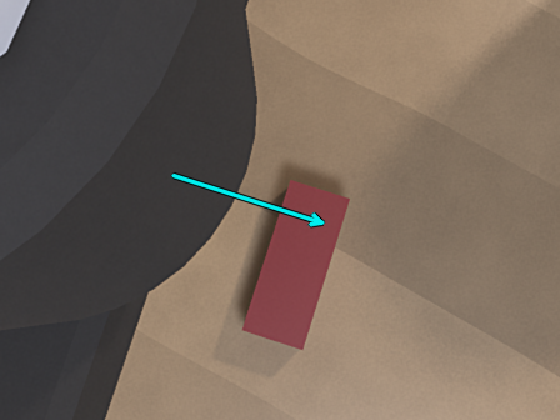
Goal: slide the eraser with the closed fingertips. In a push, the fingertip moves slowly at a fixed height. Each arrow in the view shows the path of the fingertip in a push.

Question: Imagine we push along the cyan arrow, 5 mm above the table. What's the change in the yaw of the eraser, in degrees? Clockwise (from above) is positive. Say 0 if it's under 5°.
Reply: 34
